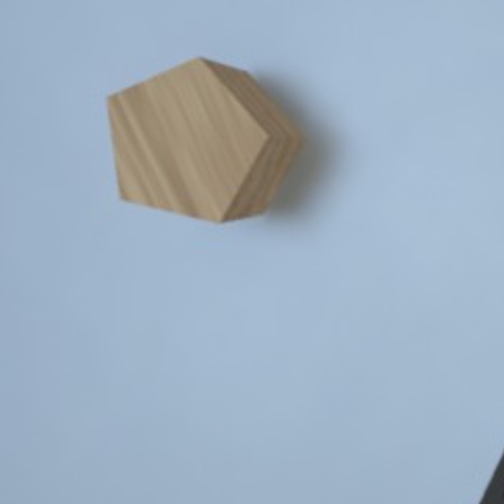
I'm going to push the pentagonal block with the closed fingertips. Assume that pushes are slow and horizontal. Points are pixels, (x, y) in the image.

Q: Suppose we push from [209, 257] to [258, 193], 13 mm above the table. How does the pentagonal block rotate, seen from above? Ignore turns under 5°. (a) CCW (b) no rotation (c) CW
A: a
